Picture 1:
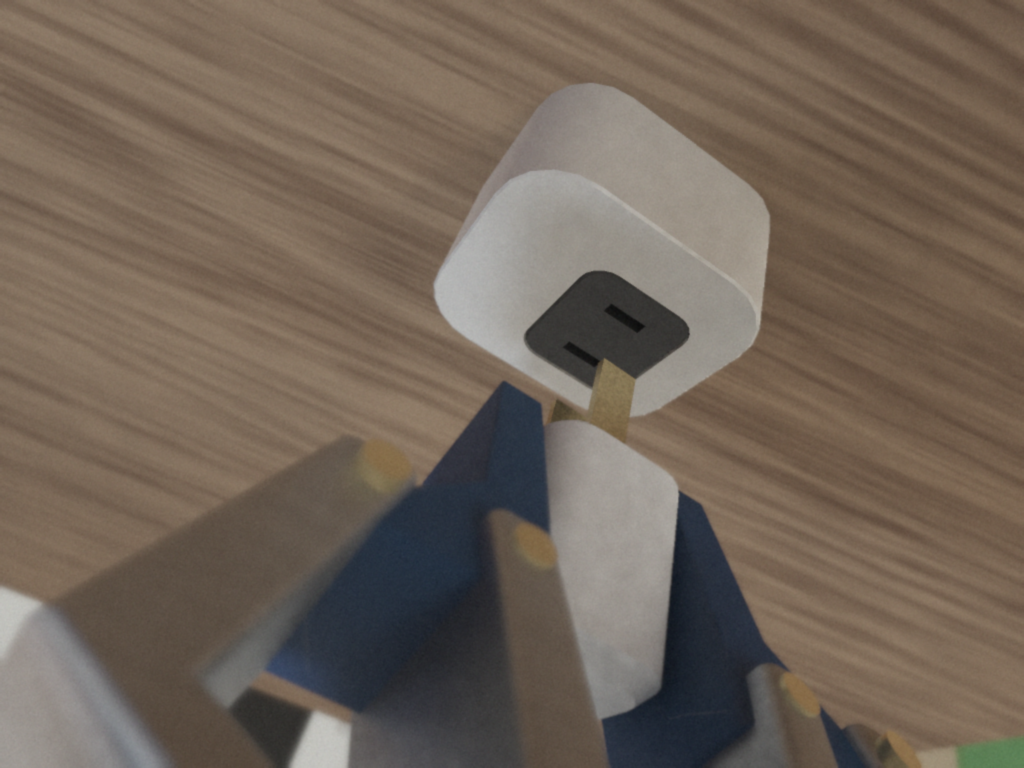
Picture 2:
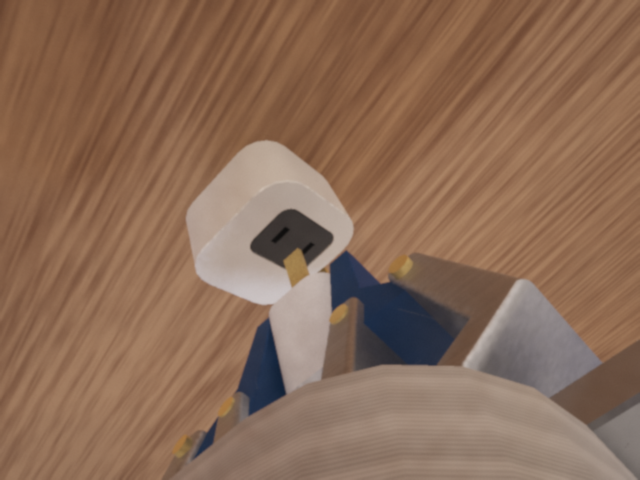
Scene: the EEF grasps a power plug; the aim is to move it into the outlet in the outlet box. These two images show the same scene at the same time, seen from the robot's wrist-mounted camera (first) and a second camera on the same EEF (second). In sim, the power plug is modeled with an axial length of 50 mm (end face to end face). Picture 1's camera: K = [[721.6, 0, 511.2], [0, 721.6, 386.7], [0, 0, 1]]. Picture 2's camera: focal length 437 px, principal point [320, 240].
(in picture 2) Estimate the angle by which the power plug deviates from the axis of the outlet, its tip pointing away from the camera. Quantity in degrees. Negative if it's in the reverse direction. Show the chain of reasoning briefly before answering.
If it were straight, the power plug would be seen about 48° from end-on
It's seen about 43° from end-on
Its back end leans 48 - 43 = 5° nearer to the camera, so its tip points further from the camera
=> 5
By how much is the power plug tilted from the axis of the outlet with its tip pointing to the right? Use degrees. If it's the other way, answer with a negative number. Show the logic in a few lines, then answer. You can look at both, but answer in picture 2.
Tip at [305, 264]
20 mm back along its center line: [321, 308]
If it were straight, that would be at [327, 311]
The difference has a component of 4.1 px to the left
At about 3.5 px/mm, that's 4.1 / 3.5 = 1.2 mm
Its back end leans asin(1.2 / 20) = 3° that way, so its tip points to the right
=> 3
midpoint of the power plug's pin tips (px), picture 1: [592, 389]
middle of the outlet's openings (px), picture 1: [602, 337]
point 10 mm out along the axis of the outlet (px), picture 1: [589, 380]
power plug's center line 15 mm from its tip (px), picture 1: [577, 460]
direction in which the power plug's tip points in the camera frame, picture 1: [0.23, -0.69, 0.68]
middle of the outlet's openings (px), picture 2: [293, 242]
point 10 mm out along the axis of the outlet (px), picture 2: [302, 262]
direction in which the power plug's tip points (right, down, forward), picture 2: [-0.25, -0.60, 0.76]
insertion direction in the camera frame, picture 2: [-0.33, -0.64, 0.69]
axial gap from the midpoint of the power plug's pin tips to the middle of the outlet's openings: 11.4 mm
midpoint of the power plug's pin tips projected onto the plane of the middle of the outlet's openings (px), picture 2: [295, 241]
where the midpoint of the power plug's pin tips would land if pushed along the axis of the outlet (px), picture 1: [606, 339]
